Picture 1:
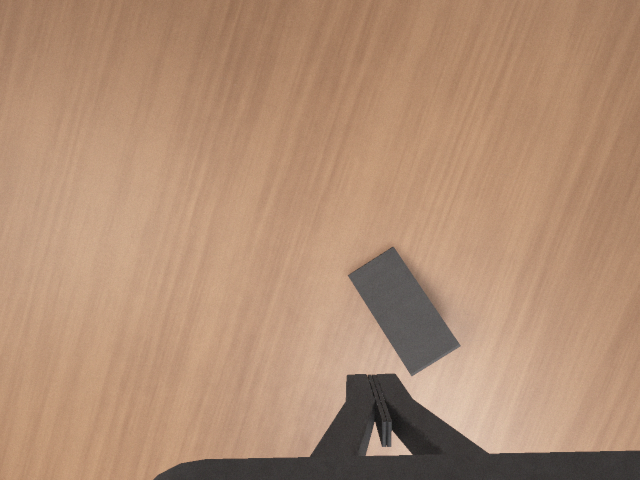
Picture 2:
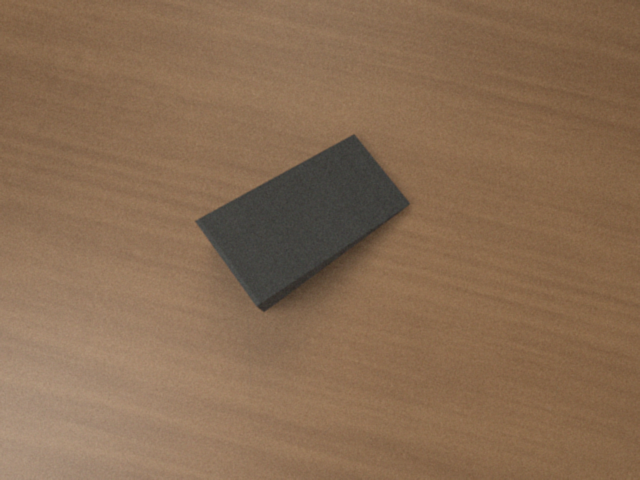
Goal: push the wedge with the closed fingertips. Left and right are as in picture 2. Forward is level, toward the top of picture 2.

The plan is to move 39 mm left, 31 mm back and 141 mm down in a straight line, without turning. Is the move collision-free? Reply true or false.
true
